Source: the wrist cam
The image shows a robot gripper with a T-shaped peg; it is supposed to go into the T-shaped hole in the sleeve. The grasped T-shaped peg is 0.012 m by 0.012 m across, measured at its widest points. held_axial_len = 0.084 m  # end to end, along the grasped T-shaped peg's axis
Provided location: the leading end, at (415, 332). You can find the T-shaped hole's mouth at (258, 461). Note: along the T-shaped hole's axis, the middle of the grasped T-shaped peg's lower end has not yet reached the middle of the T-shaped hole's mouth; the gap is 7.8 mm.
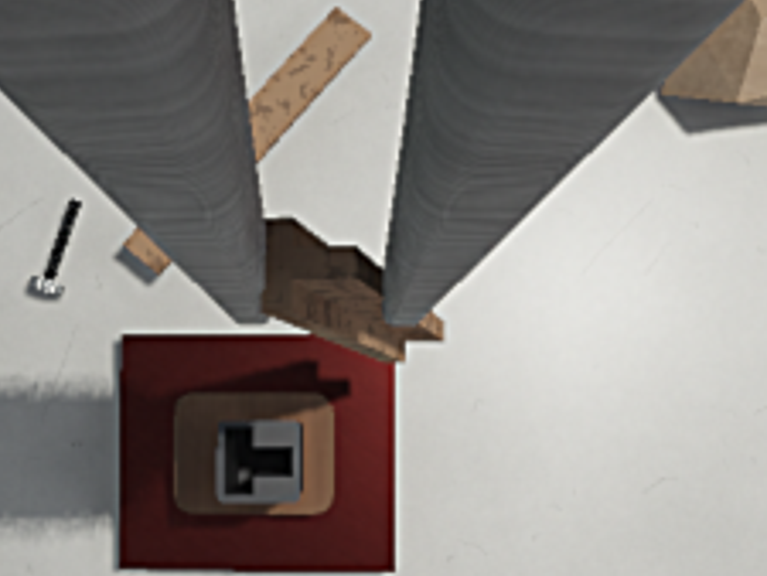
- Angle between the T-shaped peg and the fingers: 16.6°
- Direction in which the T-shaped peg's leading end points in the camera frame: [0.24, 0.09, 0.97]
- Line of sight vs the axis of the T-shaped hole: 4.2°
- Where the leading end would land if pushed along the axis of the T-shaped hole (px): (412, 336)
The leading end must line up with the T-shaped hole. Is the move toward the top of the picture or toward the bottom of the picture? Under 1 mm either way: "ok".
Down
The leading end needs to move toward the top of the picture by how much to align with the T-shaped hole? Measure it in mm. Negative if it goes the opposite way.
-26.0
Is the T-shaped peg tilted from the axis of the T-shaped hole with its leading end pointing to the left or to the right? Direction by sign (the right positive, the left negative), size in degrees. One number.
13.9
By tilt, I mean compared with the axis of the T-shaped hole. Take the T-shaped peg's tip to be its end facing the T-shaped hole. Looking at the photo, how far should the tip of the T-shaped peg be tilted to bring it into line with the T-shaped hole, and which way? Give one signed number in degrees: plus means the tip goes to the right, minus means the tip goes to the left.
-13.9°
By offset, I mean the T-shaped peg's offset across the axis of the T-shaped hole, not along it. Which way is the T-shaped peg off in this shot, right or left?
It's off to the right.
